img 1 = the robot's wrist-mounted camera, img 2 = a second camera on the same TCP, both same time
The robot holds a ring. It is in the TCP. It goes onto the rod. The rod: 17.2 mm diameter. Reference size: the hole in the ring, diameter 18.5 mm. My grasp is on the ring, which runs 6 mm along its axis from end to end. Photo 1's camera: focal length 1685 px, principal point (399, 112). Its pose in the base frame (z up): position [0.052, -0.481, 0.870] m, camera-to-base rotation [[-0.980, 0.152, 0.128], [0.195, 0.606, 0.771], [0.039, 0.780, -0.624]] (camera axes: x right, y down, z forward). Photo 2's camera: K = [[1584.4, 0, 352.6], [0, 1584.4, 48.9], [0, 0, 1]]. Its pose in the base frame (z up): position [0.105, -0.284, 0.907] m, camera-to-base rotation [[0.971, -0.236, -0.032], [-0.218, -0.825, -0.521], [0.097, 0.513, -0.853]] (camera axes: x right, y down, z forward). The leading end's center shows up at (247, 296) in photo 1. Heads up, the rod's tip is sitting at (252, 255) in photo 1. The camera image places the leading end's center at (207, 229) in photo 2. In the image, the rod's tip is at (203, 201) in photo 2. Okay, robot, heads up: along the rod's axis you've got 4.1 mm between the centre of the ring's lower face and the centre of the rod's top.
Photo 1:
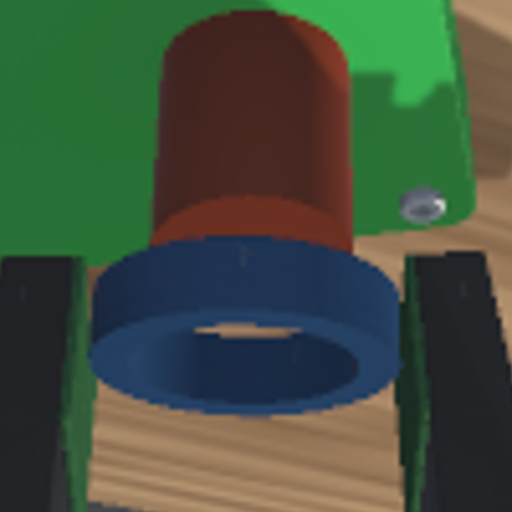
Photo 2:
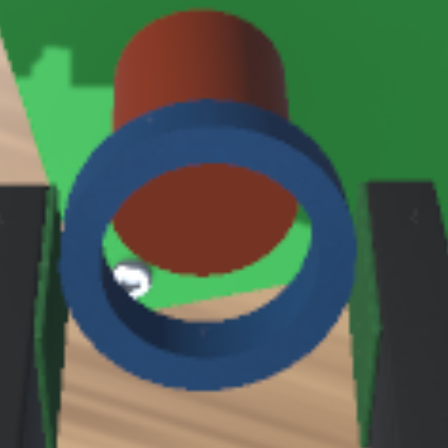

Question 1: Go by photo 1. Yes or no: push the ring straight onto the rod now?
No. Tilt the ring's rear end 10° closer to the camera, pivoting on its leading end. Then push it straight on.
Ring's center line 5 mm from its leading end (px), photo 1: (245, 353)
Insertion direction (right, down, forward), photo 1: [-0.04, -0.78, 0.62]
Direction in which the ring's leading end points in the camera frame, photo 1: [-0.01, -0.88, 0.47]
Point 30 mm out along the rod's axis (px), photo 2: (210, 442)
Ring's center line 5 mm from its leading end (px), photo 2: (209, 256)
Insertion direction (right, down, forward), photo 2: [-0.10, -0.51, 0.85]
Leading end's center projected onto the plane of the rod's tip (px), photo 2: (206, 202)
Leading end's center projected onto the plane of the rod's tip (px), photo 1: (248, 255)

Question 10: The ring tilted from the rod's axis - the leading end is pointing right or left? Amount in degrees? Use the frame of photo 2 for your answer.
Left, 1°
